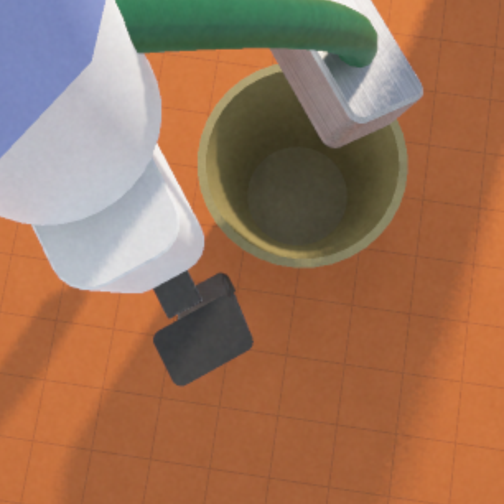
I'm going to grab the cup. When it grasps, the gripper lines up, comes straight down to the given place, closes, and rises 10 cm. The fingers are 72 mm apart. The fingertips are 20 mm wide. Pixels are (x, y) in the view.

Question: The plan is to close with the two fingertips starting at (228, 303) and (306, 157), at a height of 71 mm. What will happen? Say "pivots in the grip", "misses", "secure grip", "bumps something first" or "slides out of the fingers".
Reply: secure grip
